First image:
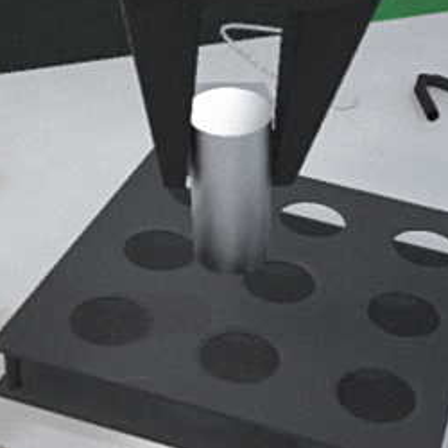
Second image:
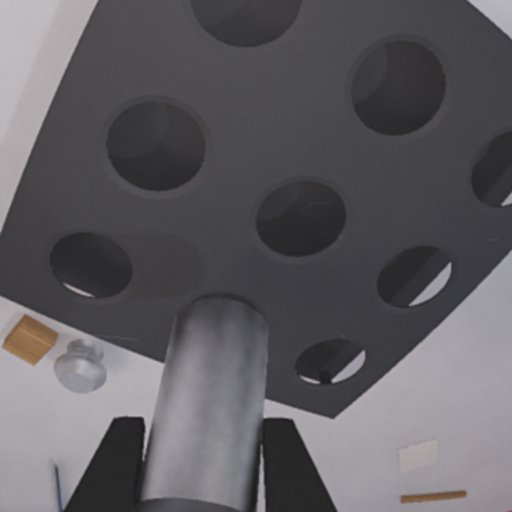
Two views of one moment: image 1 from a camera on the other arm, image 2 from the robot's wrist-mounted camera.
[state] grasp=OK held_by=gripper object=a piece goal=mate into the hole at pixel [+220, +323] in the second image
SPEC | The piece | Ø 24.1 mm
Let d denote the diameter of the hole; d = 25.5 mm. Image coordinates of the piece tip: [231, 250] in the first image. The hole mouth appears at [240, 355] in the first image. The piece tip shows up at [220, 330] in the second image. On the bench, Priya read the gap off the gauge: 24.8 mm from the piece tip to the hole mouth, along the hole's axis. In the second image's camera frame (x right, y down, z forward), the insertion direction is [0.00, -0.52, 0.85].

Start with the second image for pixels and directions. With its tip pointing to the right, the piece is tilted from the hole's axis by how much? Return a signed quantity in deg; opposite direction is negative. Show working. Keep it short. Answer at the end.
Tip at [220, 330]
30 mm back along its center line: [206, 433]
If it were straight, that would be at [221, 428]
The difference has a component of 15.2 px to the left
At about 4.67 px/mm, that's 15.2 / 4.67 = 3.3 mm
Its tail end leans asin(3.3 / 30) = 6° that way, so its tip points to the right
Answer: 6
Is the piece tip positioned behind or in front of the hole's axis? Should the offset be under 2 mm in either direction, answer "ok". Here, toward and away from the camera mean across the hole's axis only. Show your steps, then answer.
The second image: tip at [220, 330], hole at [220, 323]
The first image: tip at [231, 250], hole at [240, 355]
Let g be the gap along the axis, d the offset away from the second image's camera, and s the offset to the right in the second image
s ≈ -0.1 mm
In the second image it looks 1.8 mm out along the axis: 0.71 g + 0.71 d = 1.8
In the first image it looks 32.9 mm out along the axis: 0.77 g - 0.61 d + 0.18 s = 32.9
Solving: g = 25.0 mm, d = -22.4 mm
Answer: In front
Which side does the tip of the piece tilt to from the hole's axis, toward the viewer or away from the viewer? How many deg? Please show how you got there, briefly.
Tip at [220, 330]
30 mm back along its center line: [206, 433]
If it were straight, that would be at [221, 428]
The difference has a component of 5.3 px away from the viewer
At about 2.44 px/mm, that's 5.3 / 2.44 = 2.2 mm
Its tail end leans asin(2.2 / 30) = 4° that way, so its tip points toward the viewer
Answer: 4° toward
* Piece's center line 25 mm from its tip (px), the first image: [231, 185]
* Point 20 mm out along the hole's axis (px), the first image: [245, 305]
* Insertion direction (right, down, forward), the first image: [-0.11, 0.75, 0.65]
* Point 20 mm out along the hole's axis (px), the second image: [221, 371]
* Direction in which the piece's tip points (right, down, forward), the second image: [0.11, -0.58, 0.81]
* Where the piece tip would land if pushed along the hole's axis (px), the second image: [220, 269]
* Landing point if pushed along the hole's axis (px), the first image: [225, 312]
